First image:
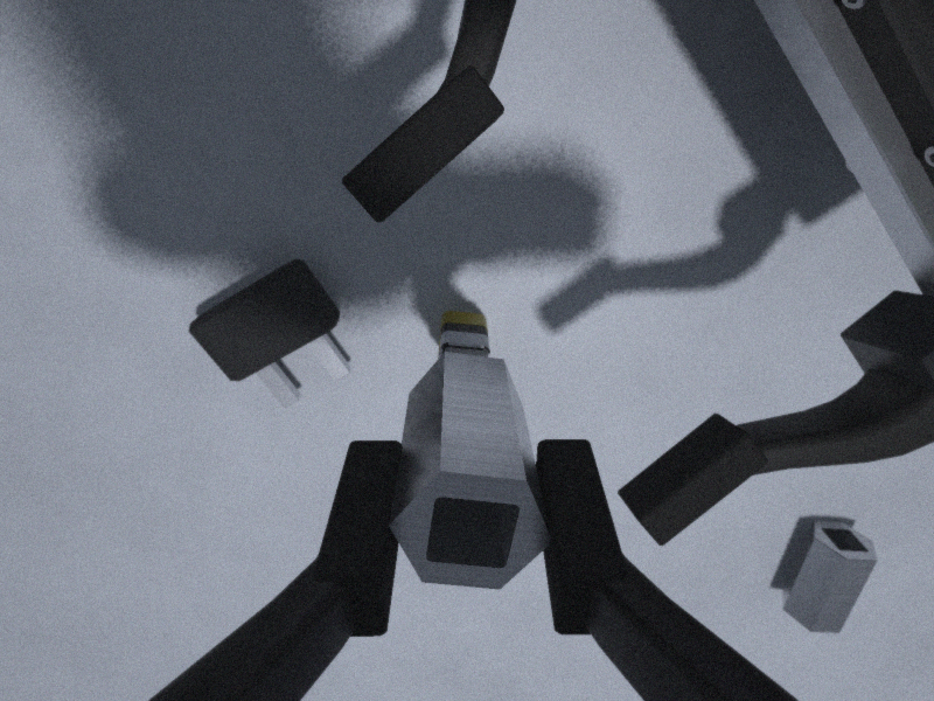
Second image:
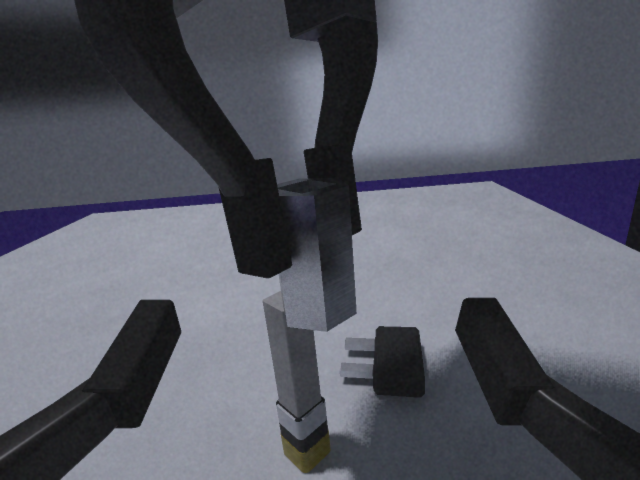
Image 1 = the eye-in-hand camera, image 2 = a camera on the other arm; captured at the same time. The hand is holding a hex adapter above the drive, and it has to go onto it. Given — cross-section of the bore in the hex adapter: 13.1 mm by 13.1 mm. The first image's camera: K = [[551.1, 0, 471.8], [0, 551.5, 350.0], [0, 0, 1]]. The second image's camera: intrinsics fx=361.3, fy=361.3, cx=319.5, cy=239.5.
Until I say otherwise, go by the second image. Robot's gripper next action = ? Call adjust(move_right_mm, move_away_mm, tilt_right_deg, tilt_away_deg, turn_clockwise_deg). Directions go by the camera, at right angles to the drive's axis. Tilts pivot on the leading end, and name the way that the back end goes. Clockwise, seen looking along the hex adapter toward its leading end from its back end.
adjust(-10.7, 11.1, 0, 0, -2)
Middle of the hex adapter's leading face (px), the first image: [466, 399]
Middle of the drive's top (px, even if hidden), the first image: [466, 455]
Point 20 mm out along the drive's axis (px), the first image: [468, 514]
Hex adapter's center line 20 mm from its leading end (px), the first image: [468, 451]
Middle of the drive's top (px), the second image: [286, 298]
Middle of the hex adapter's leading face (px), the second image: [318, 310]
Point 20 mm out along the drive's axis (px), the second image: [278, 247]
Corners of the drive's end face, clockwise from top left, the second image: [261, 300], [288, 286], [310, 297], [283, 312]
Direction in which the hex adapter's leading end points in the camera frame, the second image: [0.09, 0.93, 0.35]
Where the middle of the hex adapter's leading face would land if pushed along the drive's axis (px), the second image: [318, 310]
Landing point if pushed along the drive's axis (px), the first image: [466, 399]
